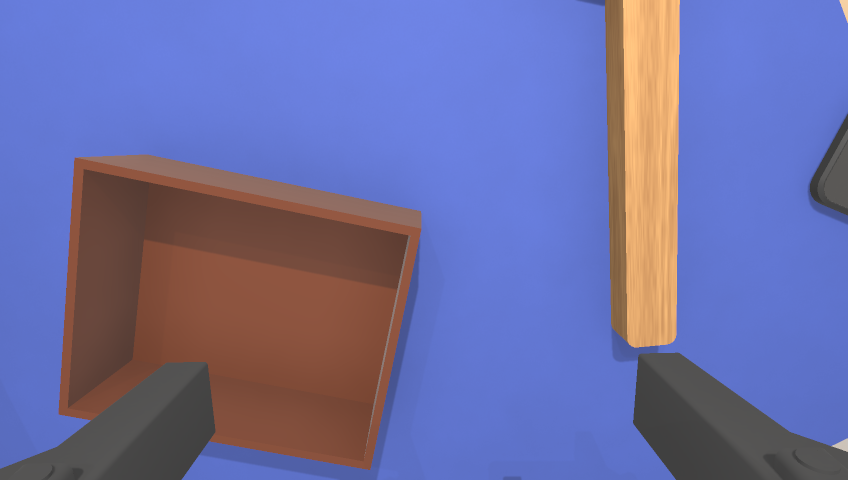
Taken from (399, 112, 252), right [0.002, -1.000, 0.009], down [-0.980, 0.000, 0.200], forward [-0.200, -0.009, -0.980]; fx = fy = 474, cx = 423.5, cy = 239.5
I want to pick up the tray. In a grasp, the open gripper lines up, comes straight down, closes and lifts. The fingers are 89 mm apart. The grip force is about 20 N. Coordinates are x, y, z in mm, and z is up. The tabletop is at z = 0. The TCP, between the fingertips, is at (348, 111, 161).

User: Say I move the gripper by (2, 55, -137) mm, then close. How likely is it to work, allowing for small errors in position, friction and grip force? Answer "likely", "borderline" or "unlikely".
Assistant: unlikely

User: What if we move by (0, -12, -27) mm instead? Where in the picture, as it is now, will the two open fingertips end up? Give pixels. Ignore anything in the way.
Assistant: (302, 344) and (637, 338)
